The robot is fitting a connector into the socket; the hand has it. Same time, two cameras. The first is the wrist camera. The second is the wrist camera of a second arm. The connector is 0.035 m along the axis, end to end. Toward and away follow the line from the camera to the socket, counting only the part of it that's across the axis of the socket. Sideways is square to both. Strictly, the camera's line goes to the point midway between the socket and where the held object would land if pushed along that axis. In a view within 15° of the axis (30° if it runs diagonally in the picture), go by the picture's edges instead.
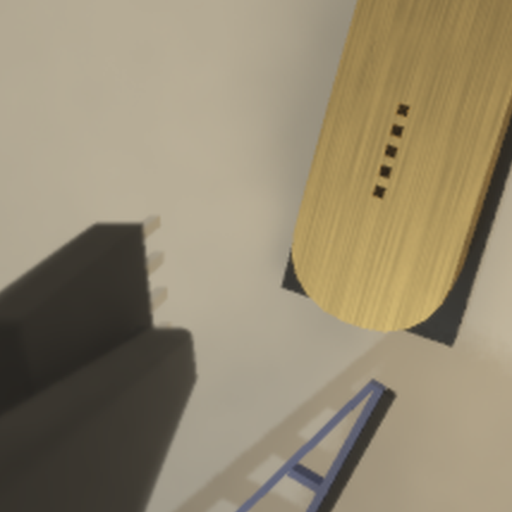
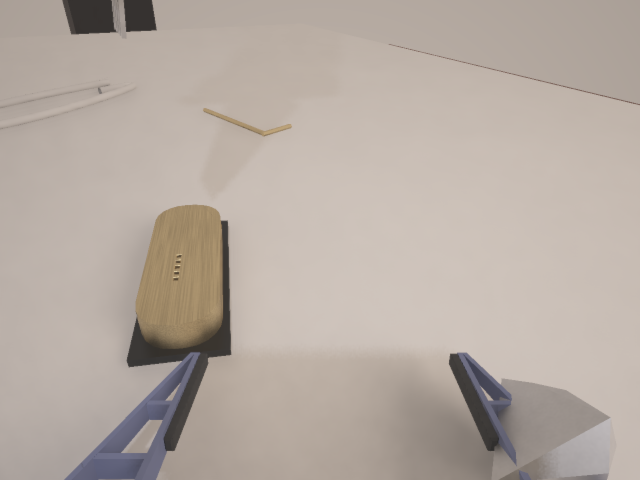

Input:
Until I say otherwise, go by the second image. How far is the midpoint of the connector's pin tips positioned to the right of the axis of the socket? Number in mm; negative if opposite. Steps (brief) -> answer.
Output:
Tip at (120, 33), socket at (177, 266)
Gap along the axis ≈ 79.2 mm
Pushed straight in, it lands at (168, 268)
Its miss has a component of 9.4 px left
Scale that way ≈ 2.85 px/mm
Offset = 9.4 / 2.85 = 3.3 mm
Answer: -3.3
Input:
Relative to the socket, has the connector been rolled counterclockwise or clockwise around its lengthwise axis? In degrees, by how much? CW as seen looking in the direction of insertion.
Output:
18° counterclockwise
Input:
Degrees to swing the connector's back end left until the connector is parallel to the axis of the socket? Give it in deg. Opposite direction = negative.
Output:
7
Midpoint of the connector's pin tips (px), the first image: (162, 292)
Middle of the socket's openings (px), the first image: (390, 151)
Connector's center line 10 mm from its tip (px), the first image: (127, 327)
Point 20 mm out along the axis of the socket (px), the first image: (357, 175)
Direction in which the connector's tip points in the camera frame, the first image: [0.00, -0.33, 0.94]
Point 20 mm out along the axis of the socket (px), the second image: (168, 221)
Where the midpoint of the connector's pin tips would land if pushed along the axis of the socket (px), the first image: (370, 147)
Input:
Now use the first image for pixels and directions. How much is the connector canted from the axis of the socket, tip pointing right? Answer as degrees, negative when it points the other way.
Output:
-7
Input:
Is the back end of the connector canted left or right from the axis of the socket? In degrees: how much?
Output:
7° right
